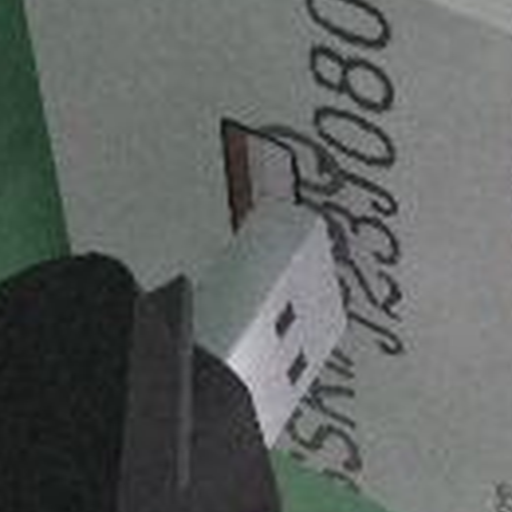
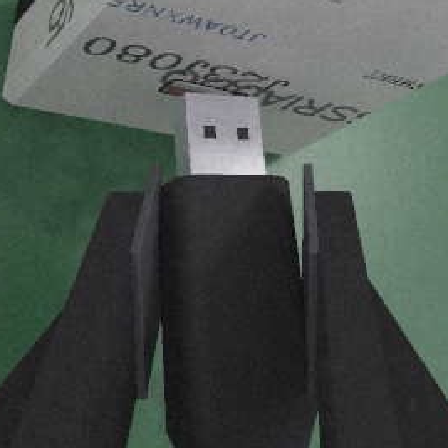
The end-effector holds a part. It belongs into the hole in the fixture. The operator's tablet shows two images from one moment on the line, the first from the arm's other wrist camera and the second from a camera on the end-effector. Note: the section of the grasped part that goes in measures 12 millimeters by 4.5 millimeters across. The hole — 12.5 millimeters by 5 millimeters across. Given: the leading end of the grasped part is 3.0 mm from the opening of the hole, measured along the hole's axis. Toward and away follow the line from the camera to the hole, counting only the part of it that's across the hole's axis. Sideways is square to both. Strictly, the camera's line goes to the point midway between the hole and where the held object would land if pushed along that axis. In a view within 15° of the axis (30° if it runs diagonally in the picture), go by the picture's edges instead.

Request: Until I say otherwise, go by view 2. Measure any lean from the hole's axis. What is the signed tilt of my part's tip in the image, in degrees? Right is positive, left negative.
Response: -6.2°

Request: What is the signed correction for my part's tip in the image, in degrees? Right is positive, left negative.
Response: 6.2°

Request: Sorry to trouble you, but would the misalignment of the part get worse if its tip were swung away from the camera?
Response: No

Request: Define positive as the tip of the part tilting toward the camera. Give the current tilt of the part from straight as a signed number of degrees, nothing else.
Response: 3.4

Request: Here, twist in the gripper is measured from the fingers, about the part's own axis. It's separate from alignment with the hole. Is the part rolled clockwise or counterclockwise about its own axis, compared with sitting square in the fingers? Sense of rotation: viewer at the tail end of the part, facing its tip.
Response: Clockwise

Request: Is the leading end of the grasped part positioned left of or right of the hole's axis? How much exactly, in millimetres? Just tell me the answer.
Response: 1.7 mm right

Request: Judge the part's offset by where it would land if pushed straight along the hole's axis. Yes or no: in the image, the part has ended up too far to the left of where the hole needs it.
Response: No

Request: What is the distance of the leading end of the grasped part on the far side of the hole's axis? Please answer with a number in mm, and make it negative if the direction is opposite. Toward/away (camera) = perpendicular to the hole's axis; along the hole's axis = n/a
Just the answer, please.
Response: -5.2

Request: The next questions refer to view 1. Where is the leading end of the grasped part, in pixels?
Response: (308,258)

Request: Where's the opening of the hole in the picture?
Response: (264,202)

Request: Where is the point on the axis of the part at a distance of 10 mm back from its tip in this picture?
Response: (221,386)

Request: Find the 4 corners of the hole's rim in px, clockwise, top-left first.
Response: (225,121), (290,150), (301,279), (239,249)

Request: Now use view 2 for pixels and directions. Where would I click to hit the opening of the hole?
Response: (204,93)

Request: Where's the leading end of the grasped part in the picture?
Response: (215,99)

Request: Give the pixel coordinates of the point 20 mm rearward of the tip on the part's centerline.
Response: (228,244)

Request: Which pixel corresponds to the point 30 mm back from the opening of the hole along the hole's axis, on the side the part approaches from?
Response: (197,309)

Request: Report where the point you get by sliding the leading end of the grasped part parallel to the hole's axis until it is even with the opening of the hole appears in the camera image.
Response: (215,79)

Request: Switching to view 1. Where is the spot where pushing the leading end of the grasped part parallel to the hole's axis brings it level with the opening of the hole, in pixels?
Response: (333,225)
